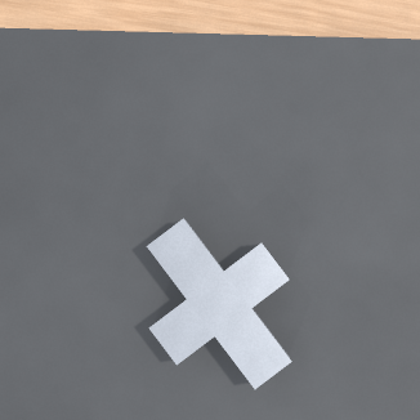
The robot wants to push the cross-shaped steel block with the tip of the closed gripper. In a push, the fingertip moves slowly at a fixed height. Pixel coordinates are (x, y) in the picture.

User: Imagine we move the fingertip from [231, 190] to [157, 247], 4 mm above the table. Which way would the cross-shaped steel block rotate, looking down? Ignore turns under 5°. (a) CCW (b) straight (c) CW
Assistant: a
